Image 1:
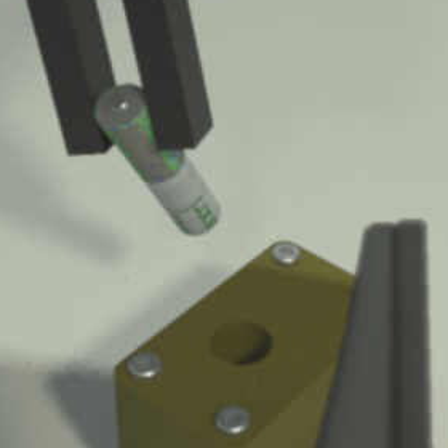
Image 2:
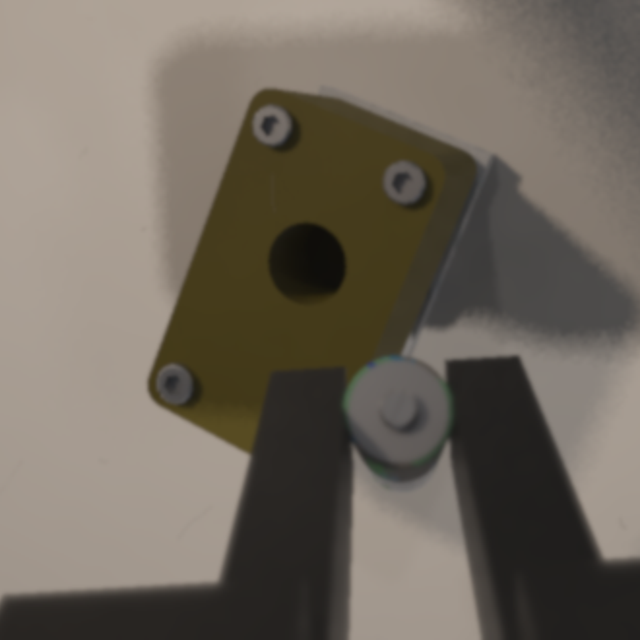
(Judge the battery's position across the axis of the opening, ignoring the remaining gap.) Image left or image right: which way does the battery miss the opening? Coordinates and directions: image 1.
Image left
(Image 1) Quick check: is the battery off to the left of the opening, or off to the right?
It's off to the left.
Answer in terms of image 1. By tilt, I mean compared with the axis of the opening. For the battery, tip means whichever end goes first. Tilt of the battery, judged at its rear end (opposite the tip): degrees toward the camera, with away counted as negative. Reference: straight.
21.4°
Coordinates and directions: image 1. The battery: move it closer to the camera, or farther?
Closer
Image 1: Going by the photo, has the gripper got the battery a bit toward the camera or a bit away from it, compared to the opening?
A bit away from the camera, 29 mm.
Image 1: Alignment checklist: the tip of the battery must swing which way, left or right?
left
